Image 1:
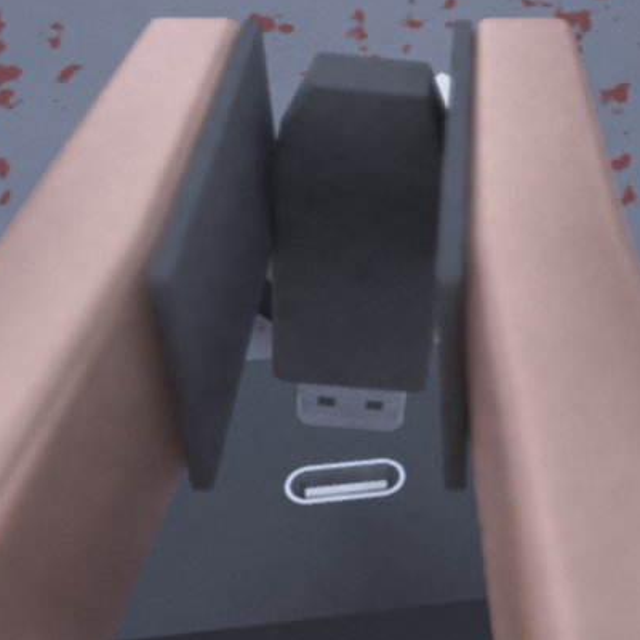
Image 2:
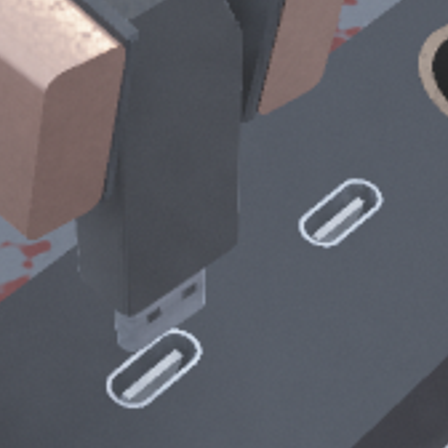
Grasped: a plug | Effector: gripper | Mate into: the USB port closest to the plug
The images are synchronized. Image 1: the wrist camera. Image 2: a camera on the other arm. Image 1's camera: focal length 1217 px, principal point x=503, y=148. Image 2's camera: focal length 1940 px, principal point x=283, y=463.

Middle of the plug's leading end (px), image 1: x=350, y=417
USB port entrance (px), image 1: x=345, y=481
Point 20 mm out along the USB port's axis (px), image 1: x=325, y=288
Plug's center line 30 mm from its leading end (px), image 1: x=368, y=123
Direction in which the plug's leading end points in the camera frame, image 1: [-0.12, 0.76, 0.64]
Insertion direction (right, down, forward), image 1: [0.01, 0.85, 0.53]
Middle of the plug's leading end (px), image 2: x=161, y=321
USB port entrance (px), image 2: x=154, y=368
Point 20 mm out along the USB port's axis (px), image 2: x=200, y=206
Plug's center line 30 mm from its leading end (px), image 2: x=153, y=29
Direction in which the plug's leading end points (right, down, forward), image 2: [-0.03, 0.58, 0.82]
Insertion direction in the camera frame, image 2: [-0.22, 0.55, 0.81]
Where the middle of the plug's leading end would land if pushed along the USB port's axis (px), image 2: x=146, y=374
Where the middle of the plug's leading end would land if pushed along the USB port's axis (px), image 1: x=356, y=480
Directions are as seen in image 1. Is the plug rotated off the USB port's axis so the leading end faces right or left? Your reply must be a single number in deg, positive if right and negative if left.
-5.5
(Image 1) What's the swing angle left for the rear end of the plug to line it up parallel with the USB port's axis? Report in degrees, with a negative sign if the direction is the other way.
5.5
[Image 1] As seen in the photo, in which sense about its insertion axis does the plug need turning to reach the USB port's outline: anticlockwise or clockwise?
anticlockwise
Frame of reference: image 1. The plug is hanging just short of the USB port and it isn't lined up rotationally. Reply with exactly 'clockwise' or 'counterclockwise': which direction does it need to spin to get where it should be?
counterclockwise
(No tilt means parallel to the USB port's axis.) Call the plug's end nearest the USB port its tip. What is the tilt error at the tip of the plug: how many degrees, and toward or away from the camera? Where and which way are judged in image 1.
9.4° away from the camera
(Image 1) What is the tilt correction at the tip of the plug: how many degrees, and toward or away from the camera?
9.4° toward the camera
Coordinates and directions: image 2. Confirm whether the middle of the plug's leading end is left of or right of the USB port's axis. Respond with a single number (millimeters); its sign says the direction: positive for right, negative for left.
-0.4
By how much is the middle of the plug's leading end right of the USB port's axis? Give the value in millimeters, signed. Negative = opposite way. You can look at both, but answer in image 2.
-0.4
